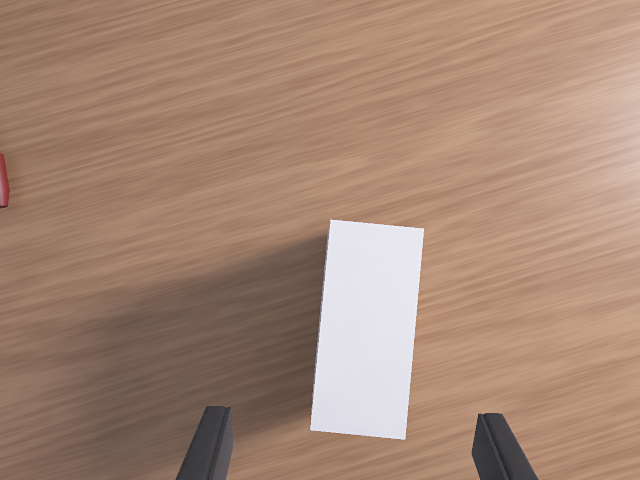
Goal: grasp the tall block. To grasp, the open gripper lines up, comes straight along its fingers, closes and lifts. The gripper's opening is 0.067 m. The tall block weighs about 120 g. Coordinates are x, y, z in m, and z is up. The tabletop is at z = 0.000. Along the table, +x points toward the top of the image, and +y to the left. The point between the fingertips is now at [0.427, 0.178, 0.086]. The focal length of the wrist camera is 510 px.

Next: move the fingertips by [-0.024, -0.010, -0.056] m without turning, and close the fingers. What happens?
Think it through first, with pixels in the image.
Open fingertips: [283, 441] and [457, 446]
Their height above the table: 0.029 m
Way in: clear.
Between the pads: nothing. They close 0.009 m to the side of it.
Answer: The fingers miss it, and close on air.

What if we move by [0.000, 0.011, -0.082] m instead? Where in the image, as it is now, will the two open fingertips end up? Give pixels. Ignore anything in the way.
[240, 366] and [393, 370]

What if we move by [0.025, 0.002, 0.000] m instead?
[225, 336] and [465, 342]

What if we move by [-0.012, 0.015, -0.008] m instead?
[184, 459] and [413, 465]
